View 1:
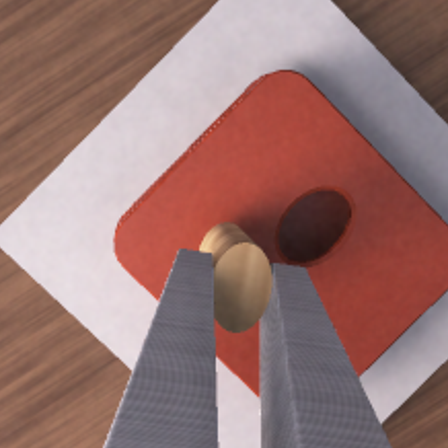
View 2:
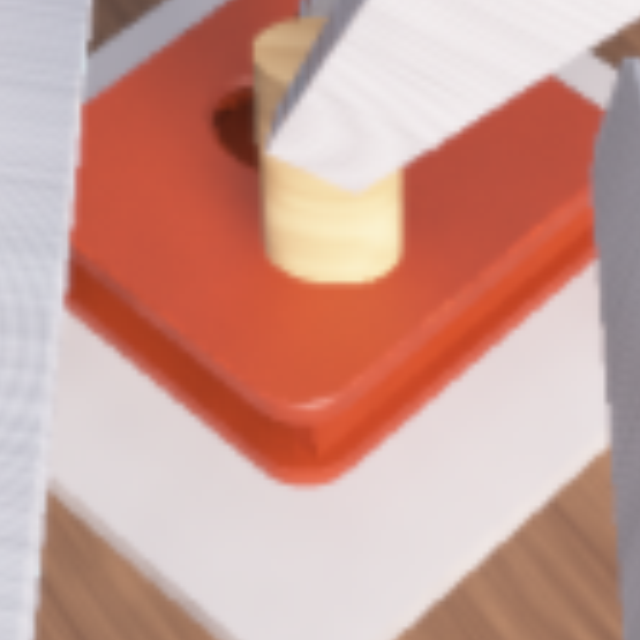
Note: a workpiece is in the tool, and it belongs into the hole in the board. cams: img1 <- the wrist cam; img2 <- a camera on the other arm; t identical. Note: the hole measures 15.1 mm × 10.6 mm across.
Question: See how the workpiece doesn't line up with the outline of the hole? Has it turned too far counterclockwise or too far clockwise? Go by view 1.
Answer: counterclockwise
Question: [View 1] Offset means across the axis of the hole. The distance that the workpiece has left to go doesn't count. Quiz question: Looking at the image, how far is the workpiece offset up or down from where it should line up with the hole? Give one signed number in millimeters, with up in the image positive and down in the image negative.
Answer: -5.8 mm
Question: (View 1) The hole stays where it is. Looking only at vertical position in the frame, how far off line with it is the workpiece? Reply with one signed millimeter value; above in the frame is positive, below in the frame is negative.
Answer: -5.8 mm
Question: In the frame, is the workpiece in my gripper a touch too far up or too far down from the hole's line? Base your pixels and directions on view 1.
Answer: down
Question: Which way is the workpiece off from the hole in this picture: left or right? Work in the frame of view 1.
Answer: left
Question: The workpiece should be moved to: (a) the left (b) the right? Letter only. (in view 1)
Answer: b
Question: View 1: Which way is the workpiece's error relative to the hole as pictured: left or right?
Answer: Left
